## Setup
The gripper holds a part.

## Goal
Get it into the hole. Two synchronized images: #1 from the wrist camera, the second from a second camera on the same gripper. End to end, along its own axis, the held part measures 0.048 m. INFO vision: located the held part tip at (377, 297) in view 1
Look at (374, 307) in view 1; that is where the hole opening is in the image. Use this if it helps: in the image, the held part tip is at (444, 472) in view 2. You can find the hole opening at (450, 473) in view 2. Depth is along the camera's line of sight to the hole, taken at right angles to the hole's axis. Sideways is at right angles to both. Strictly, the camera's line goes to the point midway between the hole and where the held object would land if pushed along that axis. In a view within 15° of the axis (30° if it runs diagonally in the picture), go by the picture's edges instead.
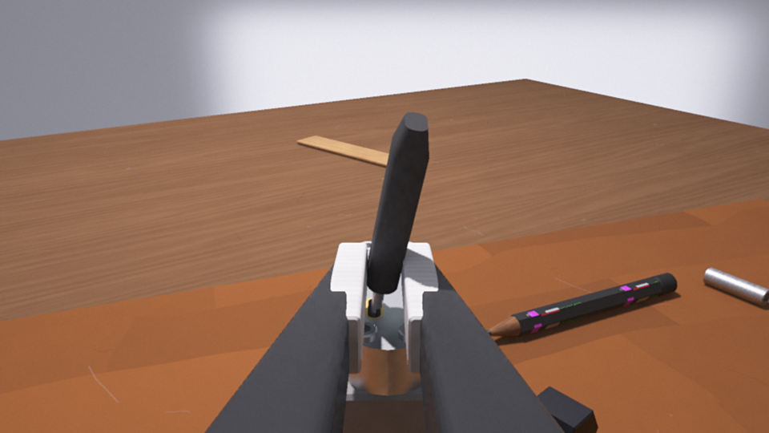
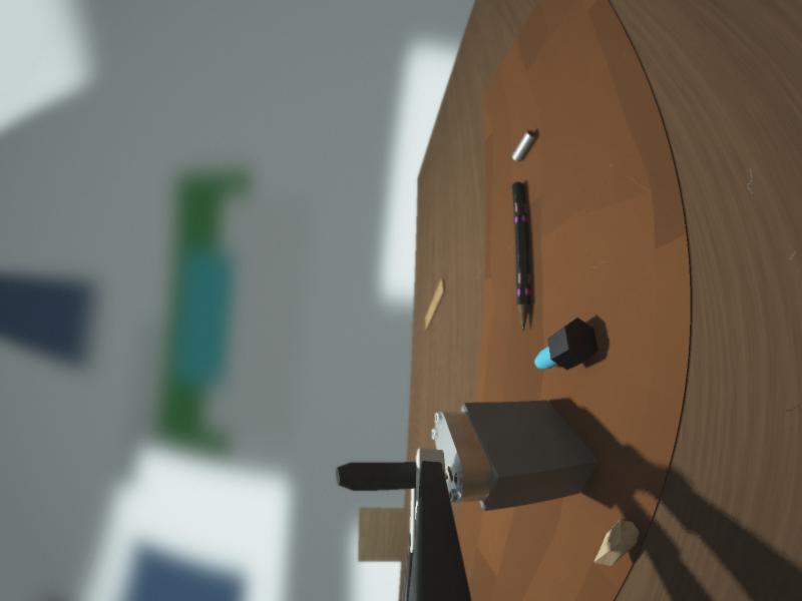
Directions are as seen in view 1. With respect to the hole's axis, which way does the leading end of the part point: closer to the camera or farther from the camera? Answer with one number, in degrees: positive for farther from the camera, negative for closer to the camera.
+13
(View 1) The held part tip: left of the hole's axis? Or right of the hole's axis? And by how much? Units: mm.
right, 0.7 mm
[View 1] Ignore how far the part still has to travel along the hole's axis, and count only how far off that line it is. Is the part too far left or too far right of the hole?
right
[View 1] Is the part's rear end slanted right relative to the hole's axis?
yes
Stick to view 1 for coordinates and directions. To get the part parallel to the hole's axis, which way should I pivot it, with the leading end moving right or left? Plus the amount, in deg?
right, 9°
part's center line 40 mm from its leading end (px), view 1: (408, 157)
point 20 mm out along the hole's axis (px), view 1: (373, 234)
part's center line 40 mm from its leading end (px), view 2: (358, 476)
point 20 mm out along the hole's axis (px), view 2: (406, 474)
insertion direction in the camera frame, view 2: [0.99, 0.08, 0.11]
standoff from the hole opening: 2.8 mm
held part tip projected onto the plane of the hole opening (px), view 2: (450, 472)
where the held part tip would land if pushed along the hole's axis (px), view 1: (377, 307)
